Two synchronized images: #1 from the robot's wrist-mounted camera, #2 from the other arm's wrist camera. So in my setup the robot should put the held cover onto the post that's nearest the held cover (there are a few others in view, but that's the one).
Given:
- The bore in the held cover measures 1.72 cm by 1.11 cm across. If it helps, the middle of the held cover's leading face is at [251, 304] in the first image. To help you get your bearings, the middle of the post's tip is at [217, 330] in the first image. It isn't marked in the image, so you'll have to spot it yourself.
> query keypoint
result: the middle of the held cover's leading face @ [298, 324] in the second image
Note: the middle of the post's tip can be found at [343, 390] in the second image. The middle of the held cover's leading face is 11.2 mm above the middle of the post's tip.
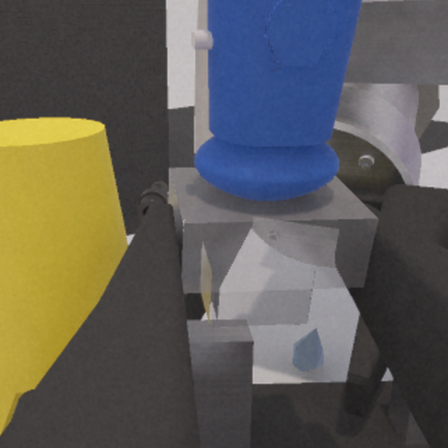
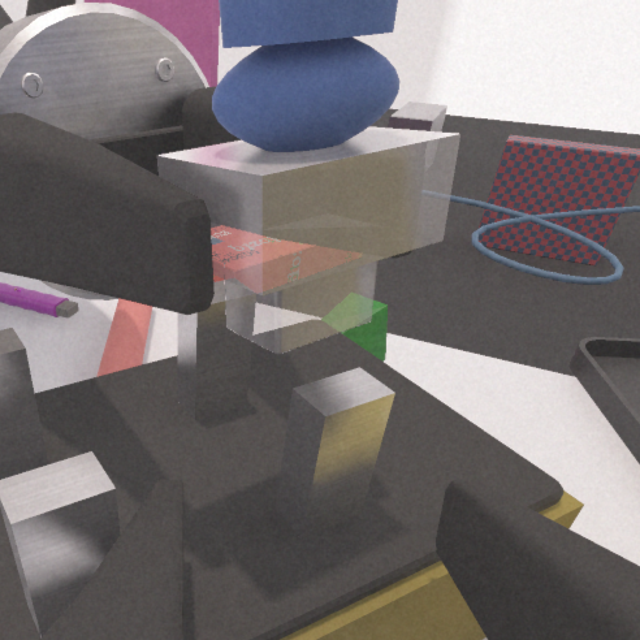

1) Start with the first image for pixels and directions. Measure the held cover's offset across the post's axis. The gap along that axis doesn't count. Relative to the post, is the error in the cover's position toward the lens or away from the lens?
Toward the lens
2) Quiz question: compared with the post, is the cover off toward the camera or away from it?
Toward it
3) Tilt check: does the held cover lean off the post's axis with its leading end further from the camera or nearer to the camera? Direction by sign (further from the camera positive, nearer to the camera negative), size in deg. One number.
+7
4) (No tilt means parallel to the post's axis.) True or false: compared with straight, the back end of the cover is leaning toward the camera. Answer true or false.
true
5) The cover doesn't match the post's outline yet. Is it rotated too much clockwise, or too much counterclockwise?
It's rotated too much counterclockwise.
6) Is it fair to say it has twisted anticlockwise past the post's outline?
Yes
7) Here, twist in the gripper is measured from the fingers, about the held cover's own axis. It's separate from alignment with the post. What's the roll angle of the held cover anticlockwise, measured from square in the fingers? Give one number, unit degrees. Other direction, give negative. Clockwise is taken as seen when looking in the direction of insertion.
+3
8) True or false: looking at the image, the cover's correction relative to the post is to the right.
False
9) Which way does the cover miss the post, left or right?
right
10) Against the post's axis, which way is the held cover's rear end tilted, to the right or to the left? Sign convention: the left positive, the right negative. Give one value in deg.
-3
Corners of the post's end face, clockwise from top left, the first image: [183, 320], [246, 318], [253, 340], [186, 342]
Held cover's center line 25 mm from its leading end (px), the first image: [261, 204]
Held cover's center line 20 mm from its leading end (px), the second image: [301, 203]
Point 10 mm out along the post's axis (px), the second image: [354, 342]
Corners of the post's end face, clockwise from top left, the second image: [292, 388], [359, 367], [395, 392], [325, 416]
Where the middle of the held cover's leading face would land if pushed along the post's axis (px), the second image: [290, 379]
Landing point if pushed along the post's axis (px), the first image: [249, 347]
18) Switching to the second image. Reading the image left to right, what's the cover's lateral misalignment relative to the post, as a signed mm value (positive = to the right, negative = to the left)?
-10 mm
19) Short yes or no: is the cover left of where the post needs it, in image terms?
Yes
